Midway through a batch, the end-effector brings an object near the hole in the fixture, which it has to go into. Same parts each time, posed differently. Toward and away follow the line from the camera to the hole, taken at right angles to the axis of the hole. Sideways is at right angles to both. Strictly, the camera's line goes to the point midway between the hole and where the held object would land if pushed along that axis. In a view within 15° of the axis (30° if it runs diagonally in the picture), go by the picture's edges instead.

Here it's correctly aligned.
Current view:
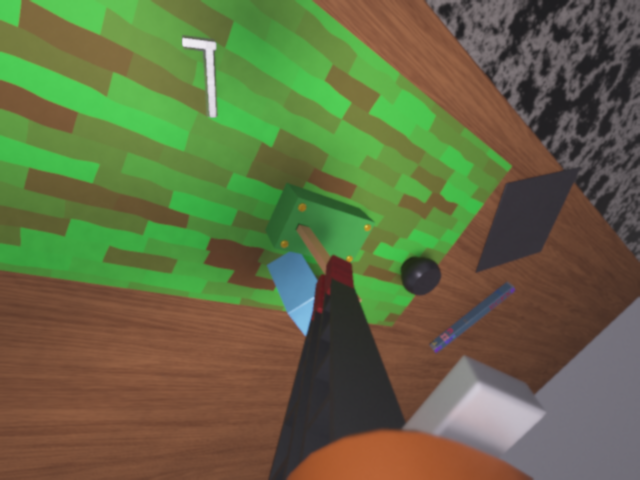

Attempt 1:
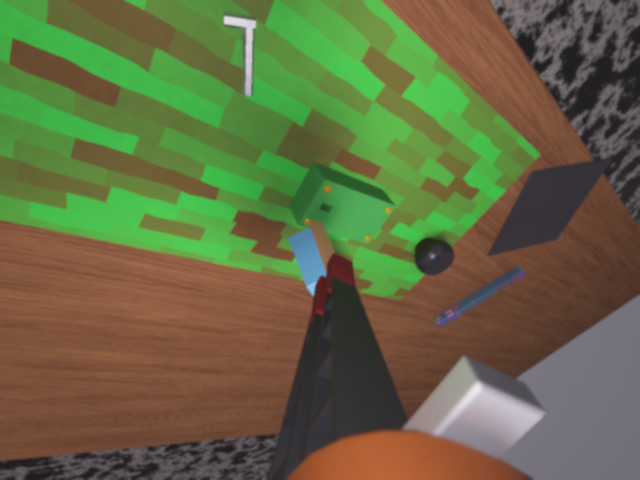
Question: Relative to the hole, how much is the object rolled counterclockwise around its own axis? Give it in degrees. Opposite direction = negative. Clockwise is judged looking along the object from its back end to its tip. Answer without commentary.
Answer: 0
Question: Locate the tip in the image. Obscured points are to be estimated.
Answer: (316, 223)

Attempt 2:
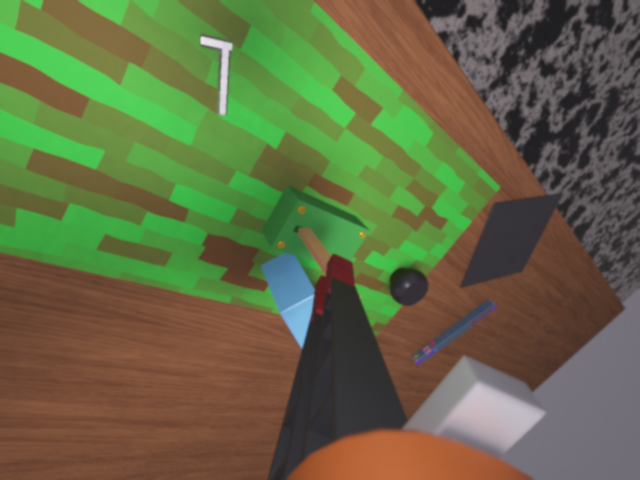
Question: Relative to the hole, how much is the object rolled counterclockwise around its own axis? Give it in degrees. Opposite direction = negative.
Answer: 23
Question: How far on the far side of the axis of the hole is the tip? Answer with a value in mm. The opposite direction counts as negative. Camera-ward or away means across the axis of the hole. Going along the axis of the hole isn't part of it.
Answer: -1.0
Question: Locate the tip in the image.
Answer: (303, 230)

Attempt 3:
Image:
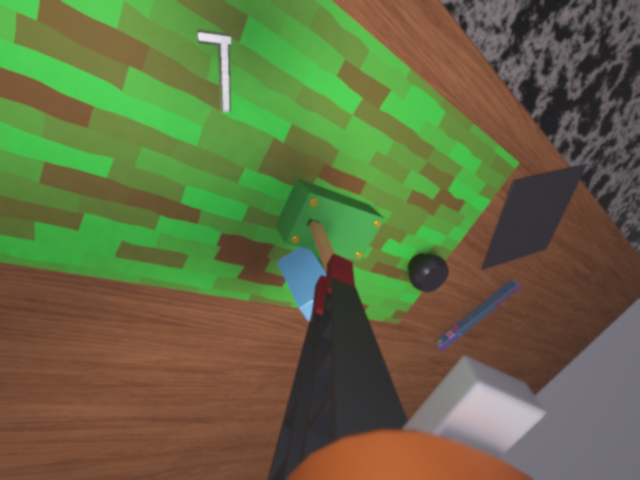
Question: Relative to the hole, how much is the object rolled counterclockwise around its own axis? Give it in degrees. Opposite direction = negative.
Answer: -1
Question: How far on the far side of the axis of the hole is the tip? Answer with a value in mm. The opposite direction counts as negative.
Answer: 1.3
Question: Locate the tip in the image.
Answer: (315, 224)

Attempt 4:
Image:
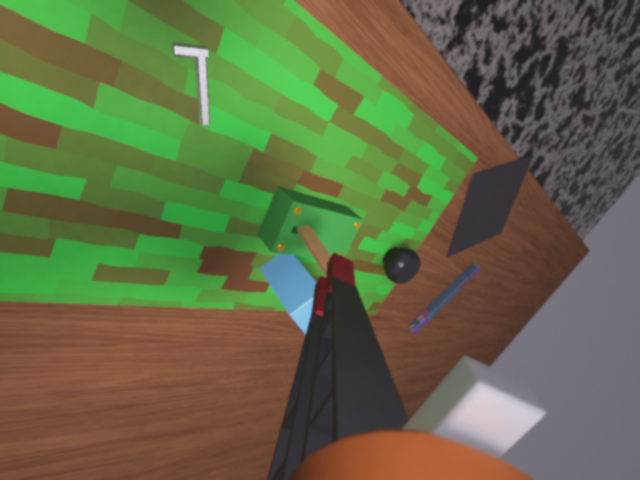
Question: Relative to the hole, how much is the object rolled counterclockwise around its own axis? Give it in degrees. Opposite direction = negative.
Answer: 29
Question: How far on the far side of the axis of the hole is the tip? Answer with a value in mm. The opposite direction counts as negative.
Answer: -2.0
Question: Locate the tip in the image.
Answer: (302, 228)

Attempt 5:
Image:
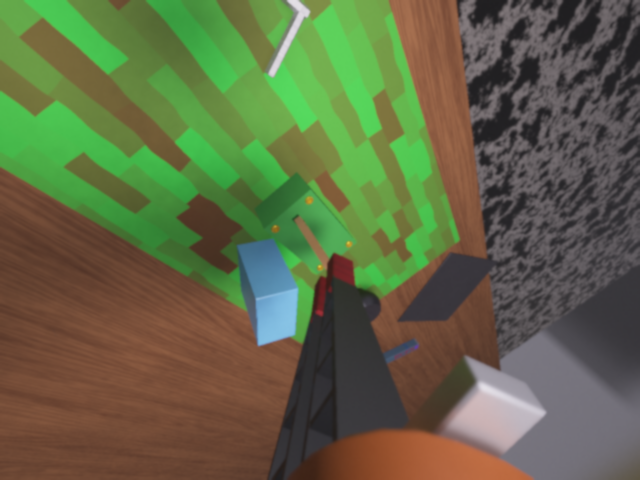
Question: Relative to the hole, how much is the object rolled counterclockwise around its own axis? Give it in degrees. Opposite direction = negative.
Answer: -4
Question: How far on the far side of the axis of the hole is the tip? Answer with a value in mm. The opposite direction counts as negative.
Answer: -0.1
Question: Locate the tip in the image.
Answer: (299, 221)

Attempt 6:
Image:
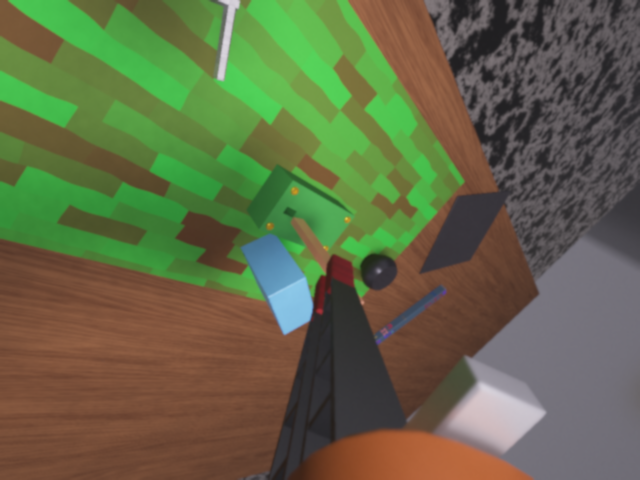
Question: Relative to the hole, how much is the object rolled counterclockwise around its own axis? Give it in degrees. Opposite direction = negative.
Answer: 11
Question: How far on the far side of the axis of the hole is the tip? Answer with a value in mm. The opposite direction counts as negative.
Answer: 2.3
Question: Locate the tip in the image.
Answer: (296, 220)
